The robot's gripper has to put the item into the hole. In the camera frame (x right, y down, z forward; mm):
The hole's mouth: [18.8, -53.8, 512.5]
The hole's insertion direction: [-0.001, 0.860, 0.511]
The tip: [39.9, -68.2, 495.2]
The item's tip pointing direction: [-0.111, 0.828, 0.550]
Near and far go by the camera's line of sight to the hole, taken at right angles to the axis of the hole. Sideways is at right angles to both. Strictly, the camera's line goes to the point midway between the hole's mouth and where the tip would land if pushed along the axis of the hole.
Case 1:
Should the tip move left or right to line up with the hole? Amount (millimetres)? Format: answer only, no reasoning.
left, 22 mm
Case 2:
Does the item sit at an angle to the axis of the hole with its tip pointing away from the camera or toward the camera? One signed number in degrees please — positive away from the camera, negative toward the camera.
2
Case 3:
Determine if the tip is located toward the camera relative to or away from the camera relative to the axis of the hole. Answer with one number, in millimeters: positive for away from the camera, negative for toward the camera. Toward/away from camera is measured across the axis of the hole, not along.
-6
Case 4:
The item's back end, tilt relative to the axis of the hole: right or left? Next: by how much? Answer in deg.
right, 7°
